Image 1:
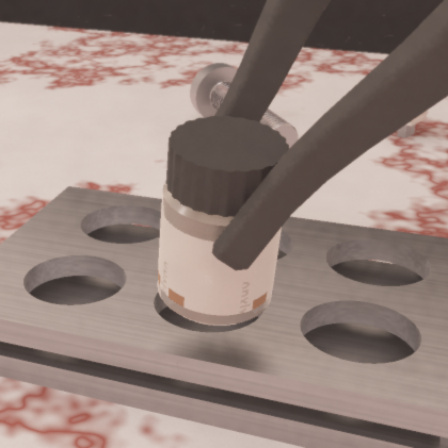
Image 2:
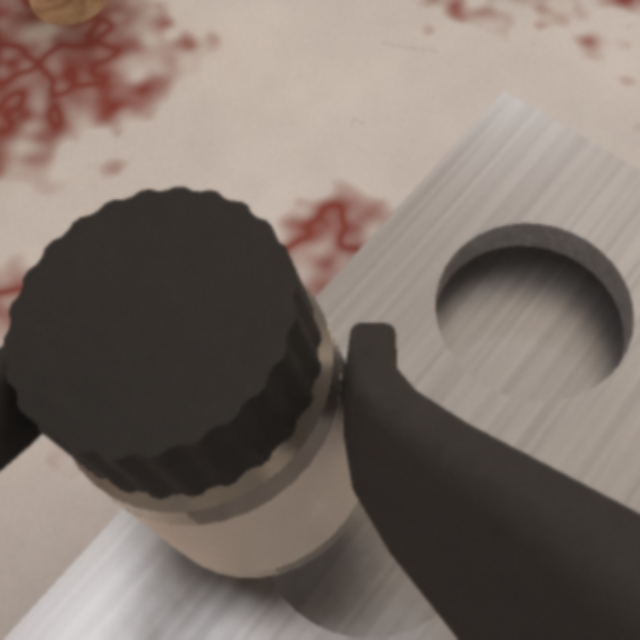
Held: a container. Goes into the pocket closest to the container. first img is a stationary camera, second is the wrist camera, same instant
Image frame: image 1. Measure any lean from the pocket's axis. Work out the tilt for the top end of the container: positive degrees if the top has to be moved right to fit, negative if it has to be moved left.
-3°
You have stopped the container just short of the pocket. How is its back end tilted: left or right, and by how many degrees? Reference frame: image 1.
Right, 3°
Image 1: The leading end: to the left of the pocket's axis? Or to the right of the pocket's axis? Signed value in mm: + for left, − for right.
-1.3
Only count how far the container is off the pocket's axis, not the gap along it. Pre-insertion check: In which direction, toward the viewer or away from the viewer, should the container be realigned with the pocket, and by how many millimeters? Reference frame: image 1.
Away from the viewer, 14.3 mm
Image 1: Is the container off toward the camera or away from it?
toward
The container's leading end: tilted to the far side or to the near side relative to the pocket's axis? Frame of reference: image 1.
far side
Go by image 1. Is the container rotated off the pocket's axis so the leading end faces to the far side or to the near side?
far side
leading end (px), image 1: [213, 293]
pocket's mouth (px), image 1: [208, 302]
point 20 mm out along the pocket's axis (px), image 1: [209, 239]
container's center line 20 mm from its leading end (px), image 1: [219, 230]
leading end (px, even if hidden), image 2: [265, 464]
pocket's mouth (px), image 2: [369, 519]
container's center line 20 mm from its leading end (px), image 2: [223, 409]
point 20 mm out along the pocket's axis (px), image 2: [369, 474]
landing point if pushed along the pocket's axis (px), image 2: [272, 489]
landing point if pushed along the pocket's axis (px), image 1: [212, 330]
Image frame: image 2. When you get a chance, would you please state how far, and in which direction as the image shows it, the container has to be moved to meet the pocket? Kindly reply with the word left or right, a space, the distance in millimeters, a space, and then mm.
right 12.7 mm
